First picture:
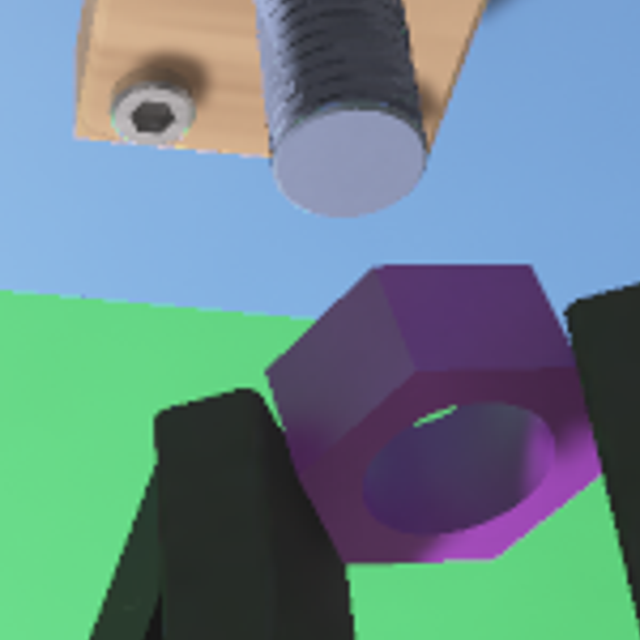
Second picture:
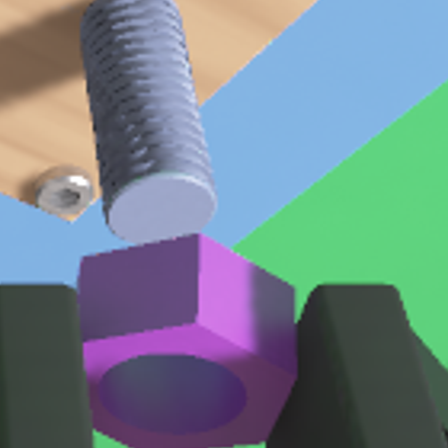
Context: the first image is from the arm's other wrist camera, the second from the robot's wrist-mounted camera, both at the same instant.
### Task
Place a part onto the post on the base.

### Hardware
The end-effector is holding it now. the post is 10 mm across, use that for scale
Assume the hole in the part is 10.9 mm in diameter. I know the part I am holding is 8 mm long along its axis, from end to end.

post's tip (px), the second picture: (161, 213)
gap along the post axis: 13.2 mm
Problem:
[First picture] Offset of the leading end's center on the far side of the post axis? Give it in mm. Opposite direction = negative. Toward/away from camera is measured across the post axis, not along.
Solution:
4.1
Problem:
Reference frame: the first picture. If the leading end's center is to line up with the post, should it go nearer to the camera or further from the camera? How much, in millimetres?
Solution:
nearer, 4.1 mm
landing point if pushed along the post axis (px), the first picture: (389, 206)
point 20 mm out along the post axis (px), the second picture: (193, 408)
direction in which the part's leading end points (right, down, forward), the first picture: [-0.14, -0.71, 0.69]
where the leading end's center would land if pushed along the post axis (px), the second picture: (155, 179)
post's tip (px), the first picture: (350, 165)
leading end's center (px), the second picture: (175, 305)
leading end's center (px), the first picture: (414, 363)
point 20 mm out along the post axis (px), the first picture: (385, 415)
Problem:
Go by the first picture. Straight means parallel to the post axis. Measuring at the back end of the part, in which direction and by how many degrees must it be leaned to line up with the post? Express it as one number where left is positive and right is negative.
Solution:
+9.7°
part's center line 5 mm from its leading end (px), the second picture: (173, 357)
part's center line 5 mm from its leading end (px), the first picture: (439, 425)
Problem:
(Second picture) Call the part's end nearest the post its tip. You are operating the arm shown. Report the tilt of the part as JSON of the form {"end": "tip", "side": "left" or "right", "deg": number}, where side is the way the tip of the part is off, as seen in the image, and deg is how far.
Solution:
{"end": "tip", "side": "right", "deg": 9.5}
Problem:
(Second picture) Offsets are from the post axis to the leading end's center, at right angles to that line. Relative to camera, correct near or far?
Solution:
Far
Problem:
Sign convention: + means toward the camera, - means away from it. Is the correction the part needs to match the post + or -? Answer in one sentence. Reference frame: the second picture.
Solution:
The correction is -.
